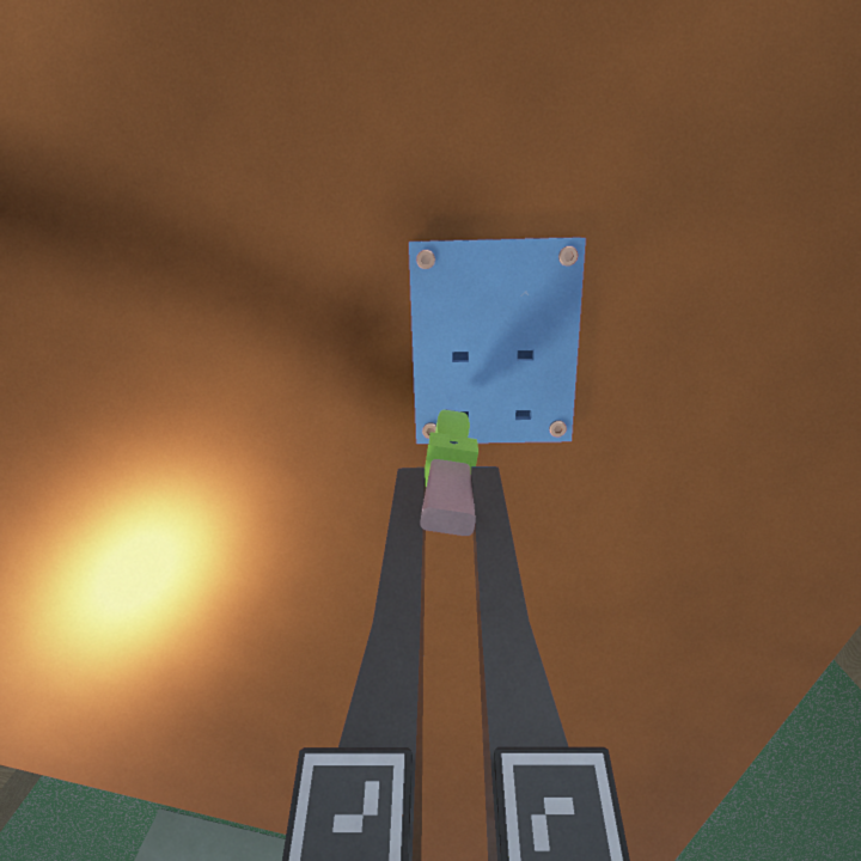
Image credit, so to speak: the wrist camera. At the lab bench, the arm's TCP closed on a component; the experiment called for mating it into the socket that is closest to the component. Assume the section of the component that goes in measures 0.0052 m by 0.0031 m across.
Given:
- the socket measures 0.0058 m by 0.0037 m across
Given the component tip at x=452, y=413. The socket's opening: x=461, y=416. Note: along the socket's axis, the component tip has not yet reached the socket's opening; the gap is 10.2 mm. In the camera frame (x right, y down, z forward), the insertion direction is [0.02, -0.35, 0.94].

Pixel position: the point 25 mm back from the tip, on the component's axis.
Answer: x=451, y=439
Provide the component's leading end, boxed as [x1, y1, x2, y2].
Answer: [444, 408, 460, 419]
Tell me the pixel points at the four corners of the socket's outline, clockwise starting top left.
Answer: x=453, y=411, x=468, y=411, x=468, y=420, x=453, y=420
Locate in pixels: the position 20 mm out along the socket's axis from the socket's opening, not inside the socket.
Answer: x=462, y=435
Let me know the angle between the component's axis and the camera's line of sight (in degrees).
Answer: 18
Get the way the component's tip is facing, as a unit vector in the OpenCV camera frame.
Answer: [0.04, -0.34, 0.94]
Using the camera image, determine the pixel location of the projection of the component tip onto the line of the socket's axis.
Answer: x=461, y=425
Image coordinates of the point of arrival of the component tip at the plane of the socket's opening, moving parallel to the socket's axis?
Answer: x=451, y=404
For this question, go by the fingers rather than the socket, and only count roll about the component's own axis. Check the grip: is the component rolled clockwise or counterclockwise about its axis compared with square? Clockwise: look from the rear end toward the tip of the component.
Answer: clockwise
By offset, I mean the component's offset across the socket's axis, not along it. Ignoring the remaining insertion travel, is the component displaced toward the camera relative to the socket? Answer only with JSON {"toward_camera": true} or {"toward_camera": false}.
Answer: {"toward_camera": true}
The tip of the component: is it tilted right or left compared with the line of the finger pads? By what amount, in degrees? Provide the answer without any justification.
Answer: 2° right
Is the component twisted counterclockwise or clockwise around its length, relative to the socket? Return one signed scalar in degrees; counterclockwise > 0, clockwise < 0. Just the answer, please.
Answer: -10
